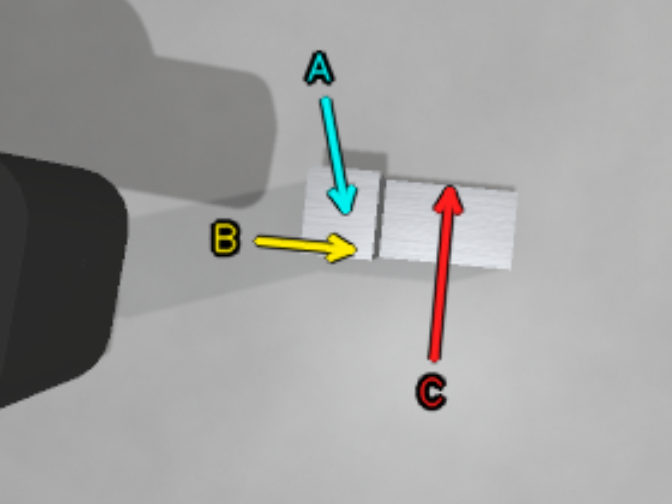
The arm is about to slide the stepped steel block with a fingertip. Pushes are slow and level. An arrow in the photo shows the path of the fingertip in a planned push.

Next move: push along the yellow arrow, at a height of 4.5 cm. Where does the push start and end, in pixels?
From [258, 241] to [350, 249]

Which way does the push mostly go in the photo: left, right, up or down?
right

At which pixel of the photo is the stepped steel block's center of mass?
[385, 218]

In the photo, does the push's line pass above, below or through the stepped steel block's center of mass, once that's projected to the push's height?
Below it

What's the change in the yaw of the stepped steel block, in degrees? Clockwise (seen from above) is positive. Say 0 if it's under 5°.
-17
